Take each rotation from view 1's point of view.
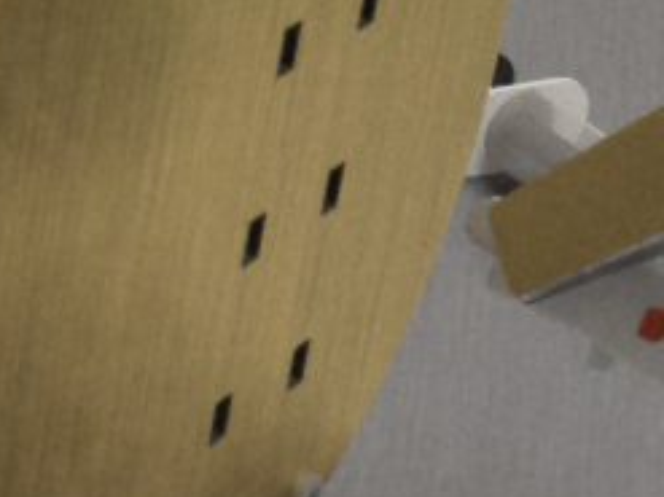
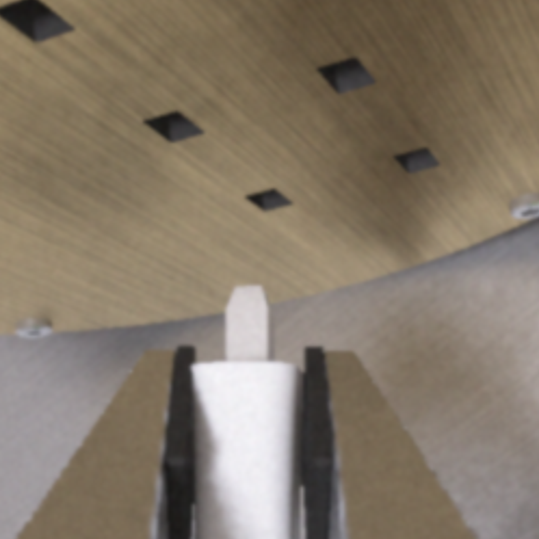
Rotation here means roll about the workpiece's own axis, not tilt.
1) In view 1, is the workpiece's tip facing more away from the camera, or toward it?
away
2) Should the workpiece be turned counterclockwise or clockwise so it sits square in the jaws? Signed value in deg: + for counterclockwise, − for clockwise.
-7.1
